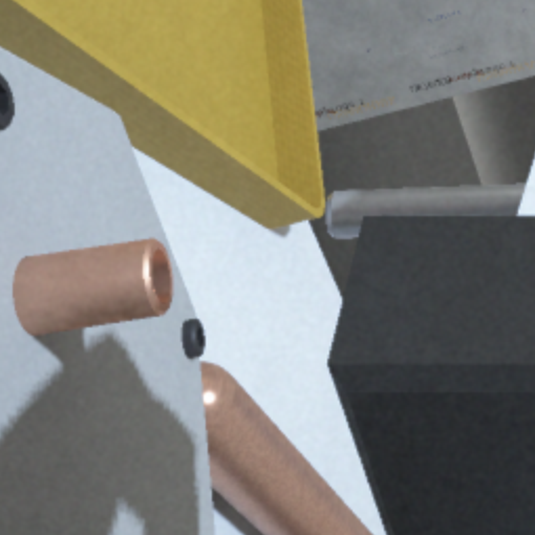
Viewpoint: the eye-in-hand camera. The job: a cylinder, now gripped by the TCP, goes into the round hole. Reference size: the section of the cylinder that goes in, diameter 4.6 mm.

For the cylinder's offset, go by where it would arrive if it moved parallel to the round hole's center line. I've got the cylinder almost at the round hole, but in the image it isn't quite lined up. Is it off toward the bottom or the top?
top
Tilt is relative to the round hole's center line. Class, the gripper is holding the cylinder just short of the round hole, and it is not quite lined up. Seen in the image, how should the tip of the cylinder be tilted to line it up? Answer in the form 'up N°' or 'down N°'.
down 6°
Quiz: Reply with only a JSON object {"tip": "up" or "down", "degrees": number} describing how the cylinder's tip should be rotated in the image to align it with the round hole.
{"tip": "down", "degrees": 6}
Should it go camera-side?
No.
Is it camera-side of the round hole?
Yes.
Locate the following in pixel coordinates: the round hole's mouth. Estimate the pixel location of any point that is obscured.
(161, 276)
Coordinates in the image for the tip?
(328, 214)
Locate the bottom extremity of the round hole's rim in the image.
(164, 303)
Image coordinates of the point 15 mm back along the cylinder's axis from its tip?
(484, 208)
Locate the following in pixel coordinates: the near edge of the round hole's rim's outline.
(152, 278)
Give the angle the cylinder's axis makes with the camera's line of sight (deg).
82°
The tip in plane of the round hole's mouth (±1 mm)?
No
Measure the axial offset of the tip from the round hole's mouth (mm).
20 mm
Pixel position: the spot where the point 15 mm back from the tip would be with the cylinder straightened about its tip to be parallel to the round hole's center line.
(483, 192)
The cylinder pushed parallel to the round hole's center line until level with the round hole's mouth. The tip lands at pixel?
(112, 246)
